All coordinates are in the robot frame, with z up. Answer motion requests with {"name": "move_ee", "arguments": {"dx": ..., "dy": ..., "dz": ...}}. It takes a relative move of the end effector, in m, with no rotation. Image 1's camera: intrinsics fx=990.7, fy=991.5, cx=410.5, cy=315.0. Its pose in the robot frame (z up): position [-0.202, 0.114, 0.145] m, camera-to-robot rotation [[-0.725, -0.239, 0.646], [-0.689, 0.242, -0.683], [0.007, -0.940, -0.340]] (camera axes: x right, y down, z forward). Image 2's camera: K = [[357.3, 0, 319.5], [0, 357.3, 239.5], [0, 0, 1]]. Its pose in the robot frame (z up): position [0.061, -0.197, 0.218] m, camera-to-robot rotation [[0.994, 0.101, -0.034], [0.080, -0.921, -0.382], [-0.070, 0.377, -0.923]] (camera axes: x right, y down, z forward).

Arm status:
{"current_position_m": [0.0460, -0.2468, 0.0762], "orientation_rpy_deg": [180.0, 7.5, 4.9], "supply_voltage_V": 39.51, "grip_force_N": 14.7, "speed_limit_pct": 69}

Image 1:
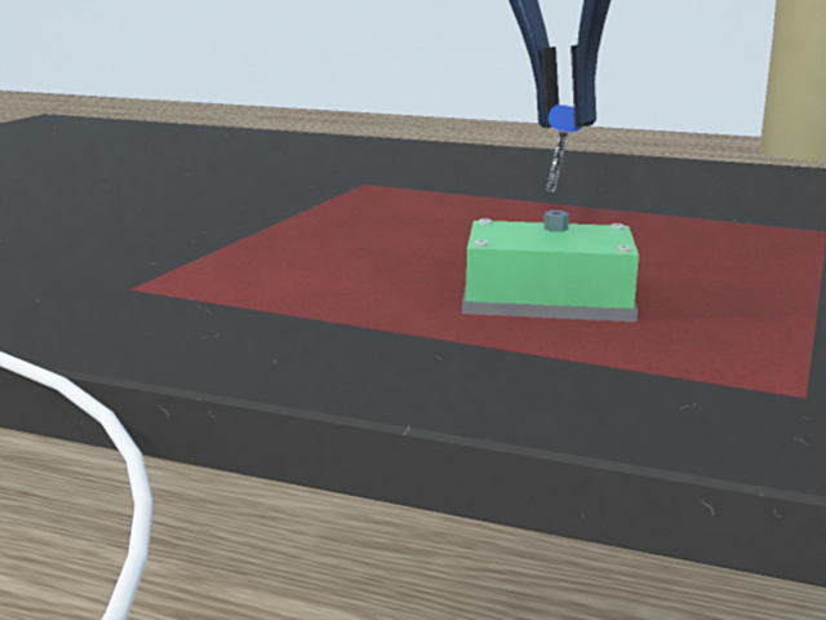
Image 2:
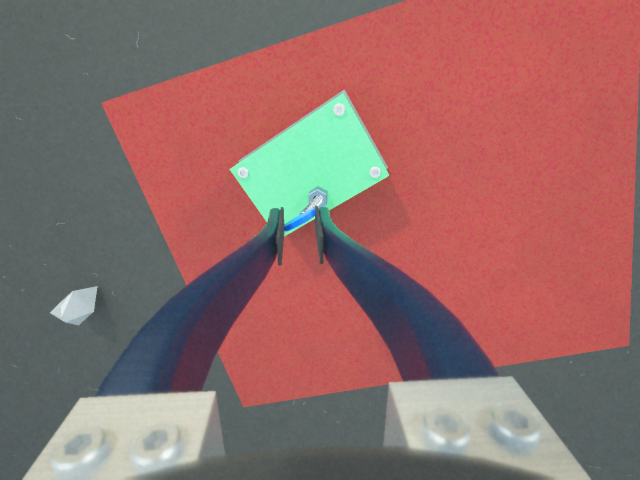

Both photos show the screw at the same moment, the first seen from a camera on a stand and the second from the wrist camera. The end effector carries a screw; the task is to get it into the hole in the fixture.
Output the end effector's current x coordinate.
0.0460 m
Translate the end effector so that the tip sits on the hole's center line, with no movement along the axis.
{"name": "move_ee", "arguments": {"dx": -0.0015, "dy": -0.0035, "dz": 0.0000}}
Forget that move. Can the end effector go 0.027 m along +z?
{"name": "move_ee", "arguments": {"dx": 0.0000, "dy": 0.0000, "dz": 0.0270}}
